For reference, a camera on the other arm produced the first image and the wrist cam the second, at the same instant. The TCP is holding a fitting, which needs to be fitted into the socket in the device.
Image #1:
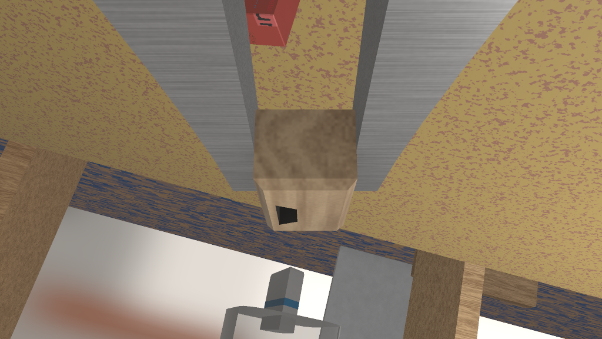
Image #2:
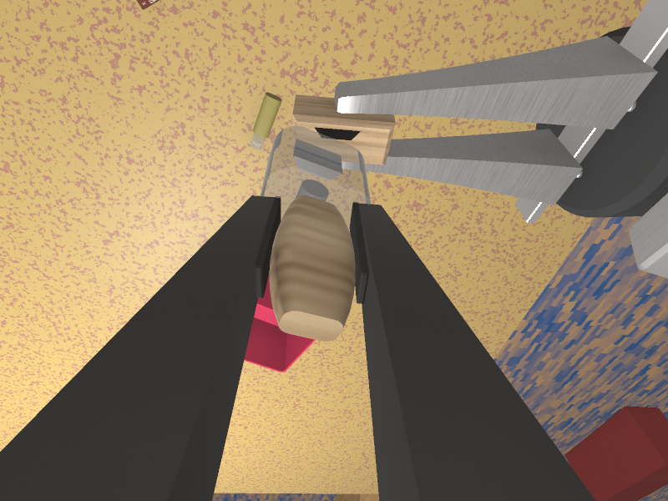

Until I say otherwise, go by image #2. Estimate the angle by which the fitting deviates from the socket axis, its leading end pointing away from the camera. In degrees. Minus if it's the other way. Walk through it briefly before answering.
Leading end at (316, 151)
50 mm back along its center line: (313, 241)
If it were straight, that would be at (308, 264)
The difference has a component of 20.8 px nearer to the camera
At about 2.35 px/mm, that's 20.8 / 2.35 = 8.9 mm
Its rear end leans asin(8.9 / 50) = 10° that way, so its leading end points further from the camera
Final answer: 10
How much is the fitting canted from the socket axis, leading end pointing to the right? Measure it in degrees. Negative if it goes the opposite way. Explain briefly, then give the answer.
Leading end at (316, 151)
50 mm back along its center line: (313, 241)
If it were straight, that would be at (308, 264)
The difference has a component of 5.3 px to the right
At about 3.82 px/mm, that's 5.3 / 3.82 = 1.4 mm
Its rear end leans asin(1.4 / 50) = 2° that way, so its leading end points to the left
Final answer: -2
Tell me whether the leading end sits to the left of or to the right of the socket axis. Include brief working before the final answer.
Leading end at (316, 151), socket at (337, 134)
Gap along the axis ≈ 11.6 mm
Pushed straight in, it lands at (318, 133)
Its miss has a component of 18.8 px to the left
Scale that way ≈ 2.64 px/mm
Offset = 18.8 / 2.64 = 7.1 mm
Final answer: Left
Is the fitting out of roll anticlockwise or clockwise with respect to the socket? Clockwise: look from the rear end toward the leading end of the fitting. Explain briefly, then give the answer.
Across its leading end, its midline runs from (296, 144) to (336, 159)
Matched to the socket, that would run from (294, 150) to (338, 153)
So it's rolled about 18° clockwise
Final answer: Clockwise
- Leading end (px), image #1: (288, 272)
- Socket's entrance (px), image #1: (287, 215)
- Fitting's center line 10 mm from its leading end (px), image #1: (280, 316)
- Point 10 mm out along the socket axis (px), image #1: (286, 260)
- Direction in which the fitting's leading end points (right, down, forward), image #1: [0.18, -0.92, 0.34]
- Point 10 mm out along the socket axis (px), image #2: (336, 150)
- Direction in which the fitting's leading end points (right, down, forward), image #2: [-0.02, -0.65, 0.76]
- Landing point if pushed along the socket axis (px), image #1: (289, 223)
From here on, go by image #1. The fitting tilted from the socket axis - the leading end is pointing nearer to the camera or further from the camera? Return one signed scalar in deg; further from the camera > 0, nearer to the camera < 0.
1
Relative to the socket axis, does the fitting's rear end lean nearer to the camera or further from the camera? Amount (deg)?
1 degree nearer
